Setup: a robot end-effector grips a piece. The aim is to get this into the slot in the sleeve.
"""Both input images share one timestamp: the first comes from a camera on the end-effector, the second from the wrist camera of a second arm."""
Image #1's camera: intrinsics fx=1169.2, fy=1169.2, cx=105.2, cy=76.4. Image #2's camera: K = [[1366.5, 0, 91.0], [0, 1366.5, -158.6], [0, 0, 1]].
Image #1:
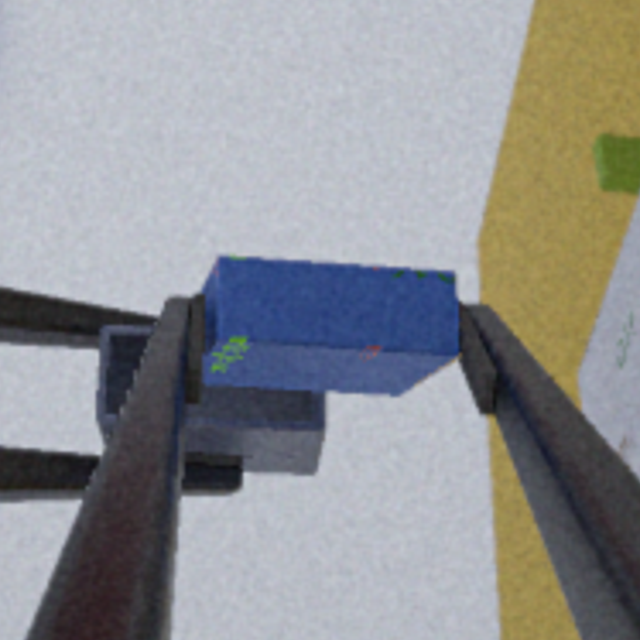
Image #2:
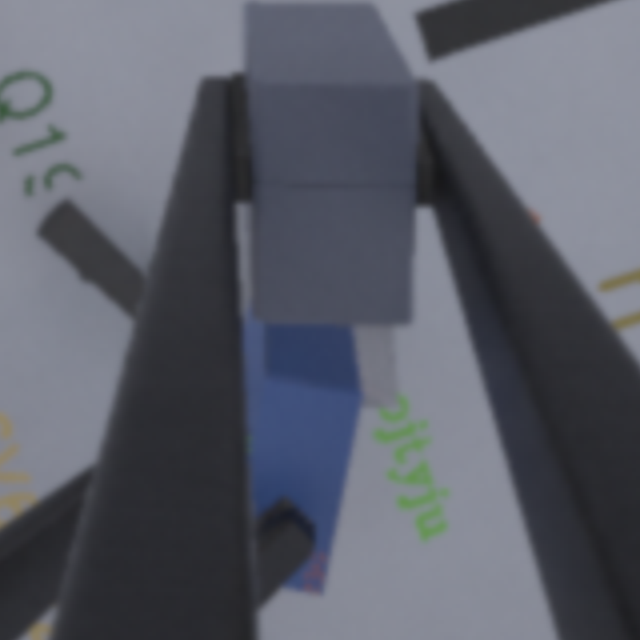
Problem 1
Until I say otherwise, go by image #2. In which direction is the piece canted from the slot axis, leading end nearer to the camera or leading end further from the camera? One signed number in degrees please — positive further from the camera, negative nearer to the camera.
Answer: -8.4
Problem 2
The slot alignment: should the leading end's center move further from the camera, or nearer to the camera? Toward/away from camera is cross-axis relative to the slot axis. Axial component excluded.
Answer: nearer
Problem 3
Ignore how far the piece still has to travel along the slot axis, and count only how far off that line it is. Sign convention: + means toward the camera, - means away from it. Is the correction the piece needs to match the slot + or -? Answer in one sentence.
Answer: The correction is +.
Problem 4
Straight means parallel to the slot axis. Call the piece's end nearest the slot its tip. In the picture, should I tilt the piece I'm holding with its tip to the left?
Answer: Yes
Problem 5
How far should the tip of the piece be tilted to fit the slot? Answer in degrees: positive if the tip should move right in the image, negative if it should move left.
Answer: -8.7°
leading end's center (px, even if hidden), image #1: (293, 352)
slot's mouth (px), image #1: (210, 376)
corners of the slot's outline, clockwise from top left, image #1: (109, 332), (315, 338), (318, 421), (103, 414)
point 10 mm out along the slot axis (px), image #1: (209, 355)
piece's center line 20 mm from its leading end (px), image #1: (320, 324)
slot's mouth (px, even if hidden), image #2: (318, 253)
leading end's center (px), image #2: (307, 303)
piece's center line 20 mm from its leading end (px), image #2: (284, 426)
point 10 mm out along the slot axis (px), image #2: (317, 329)
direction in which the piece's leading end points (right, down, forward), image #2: [0.12, -0.96, -0.27]
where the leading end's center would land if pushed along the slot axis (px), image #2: (308, 212)
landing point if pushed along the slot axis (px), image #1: (290, 379)
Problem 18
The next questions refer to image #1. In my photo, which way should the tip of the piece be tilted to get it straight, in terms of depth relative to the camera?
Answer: Toward the camera
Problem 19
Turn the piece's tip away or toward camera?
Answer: toward
